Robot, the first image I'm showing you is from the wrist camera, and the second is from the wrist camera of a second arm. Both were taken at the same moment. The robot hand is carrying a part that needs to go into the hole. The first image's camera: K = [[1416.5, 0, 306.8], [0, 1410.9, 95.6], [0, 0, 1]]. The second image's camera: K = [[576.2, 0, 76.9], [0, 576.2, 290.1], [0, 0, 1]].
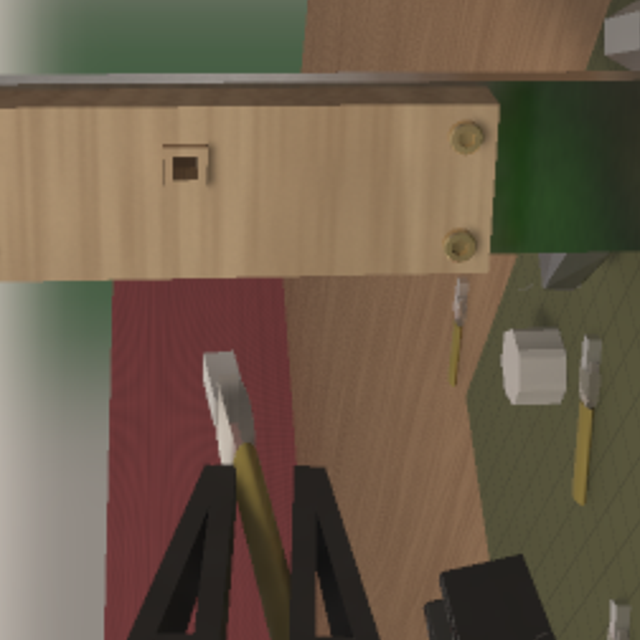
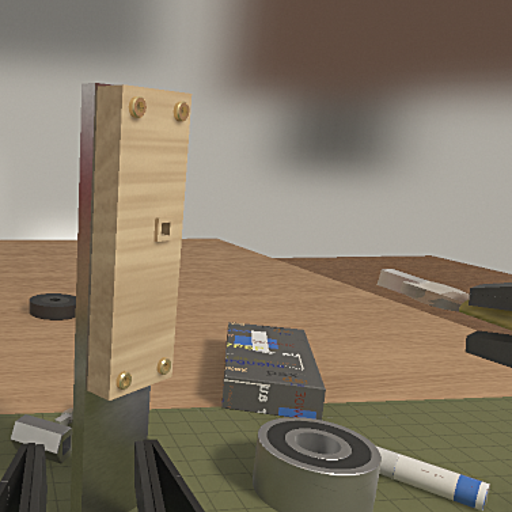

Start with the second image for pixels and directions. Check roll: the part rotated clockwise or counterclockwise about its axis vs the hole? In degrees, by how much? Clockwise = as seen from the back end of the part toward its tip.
Hard to tell from this view: somewhere between 3° clockwise and 26° counterclockwise. A closer look or another angle would help.

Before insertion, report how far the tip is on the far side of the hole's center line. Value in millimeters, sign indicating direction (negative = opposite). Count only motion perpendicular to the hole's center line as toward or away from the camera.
-0.2

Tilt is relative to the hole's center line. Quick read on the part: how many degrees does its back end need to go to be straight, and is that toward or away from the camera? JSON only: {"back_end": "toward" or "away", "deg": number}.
{"back_end": "away", "deg": 9}

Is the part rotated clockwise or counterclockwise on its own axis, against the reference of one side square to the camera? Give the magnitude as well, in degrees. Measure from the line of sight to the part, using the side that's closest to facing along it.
Hard to tell from this view: probably between 2° counterclockwise and 42° counterclockwise. A closer look or another angle would help.

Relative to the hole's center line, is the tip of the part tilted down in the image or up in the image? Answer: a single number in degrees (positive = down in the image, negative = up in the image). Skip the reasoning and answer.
-9

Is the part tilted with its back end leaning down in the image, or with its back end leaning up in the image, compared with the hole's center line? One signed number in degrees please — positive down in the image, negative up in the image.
+9

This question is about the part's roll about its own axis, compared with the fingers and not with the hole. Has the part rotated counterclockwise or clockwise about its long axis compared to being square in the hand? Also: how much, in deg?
Can't tell exactly from this view: somewhere between 25° clockwise and 4° counterclockwise. I'd look again from closer, or from another side.
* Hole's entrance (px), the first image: (185, 168)
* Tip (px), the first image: (217, 363)
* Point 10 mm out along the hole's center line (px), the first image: (186, 191)
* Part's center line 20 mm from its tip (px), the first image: (247, 479)
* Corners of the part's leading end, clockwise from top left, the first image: (203, 353), (233, 350), (232, 374), (202, 377)
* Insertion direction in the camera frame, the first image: [-0.10, -0.31, 0.95]
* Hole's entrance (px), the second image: (165, 229)
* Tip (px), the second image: (383, 276)
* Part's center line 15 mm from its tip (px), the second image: (451, 299)
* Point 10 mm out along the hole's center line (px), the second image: (192, 233)
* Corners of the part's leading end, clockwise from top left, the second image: (381, 269), (390, 268), (385, 283), (376, 284)
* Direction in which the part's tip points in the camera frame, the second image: [-0.52, -0.34, 0.78]
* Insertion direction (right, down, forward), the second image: [-0.67, -0.20, 0.71]
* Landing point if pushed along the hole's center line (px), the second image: (163, 239)
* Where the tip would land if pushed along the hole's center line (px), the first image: (203, 172)

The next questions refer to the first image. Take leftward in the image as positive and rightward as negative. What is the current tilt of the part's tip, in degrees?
7°

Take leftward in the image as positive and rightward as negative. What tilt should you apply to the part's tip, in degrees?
-7°
